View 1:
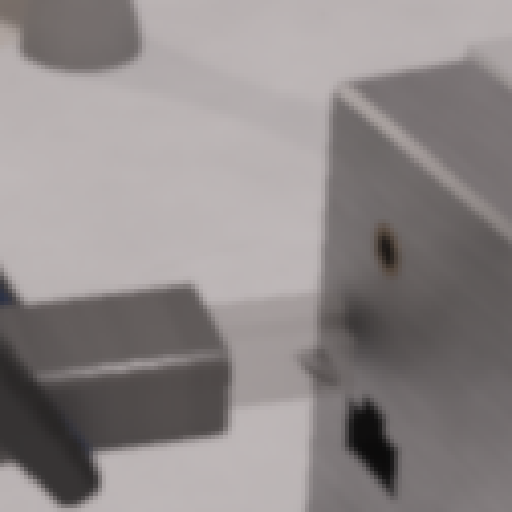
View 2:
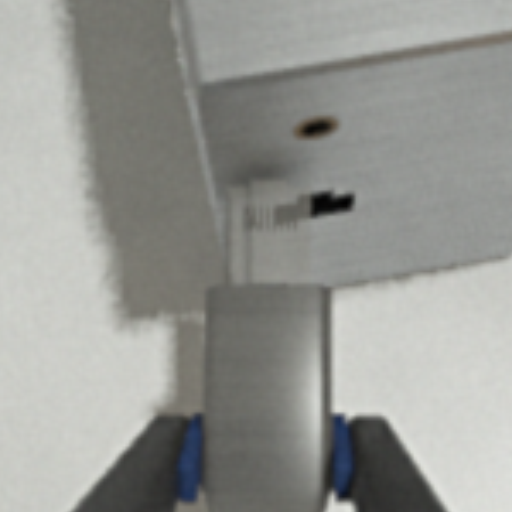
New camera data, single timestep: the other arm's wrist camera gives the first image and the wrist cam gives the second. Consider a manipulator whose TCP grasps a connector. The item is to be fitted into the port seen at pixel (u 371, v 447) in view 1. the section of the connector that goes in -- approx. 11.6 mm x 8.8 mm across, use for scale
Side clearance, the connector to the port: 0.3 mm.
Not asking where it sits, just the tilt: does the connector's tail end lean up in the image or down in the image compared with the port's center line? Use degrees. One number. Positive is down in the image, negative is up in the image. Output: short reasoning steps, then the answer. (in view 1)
Tip at (339, 341)
30 mm back along its center line: (80, 374)
If it were straight, that would be at (95, 397)
The difference has a component of 26.8 px up in the image
At about 9.1 px/mm, that's 26.8 / 9.1 = 2.9 mm
Its tail end leans asin(2.9 / 30) = 6° that way, so its tip points down in the image
Answer: -6
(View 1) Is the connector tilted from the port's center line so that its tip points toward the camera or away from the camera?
toward
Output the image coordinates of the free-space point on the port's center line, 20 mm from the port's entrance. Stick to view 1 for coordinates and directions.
(212, 486)
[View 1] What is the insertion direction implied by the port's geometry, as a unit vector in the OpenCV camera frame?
[0.91, -0.22, 0.34]
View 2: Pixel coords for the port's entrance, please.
(315, 208)
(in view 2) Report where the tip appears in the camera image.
(270, 194)
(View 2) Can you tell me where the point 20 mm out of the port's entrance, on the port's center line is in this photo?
(340, 333)
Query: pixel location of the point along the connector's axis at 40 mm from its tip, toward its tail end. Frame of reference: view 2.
(268, 474)
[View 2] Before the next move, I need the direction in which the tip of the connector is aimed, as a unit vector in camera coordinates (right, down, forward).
[0.00, -0.98, 0.17]
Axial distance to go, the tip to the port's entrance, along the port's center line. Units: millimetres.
1.2 mm
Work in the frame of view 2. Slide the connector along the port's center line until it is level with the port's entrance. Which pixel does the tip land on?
(268, 186)
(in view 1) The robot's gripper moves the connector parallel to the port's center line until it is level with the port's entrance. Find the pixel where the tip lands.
(348, 339)
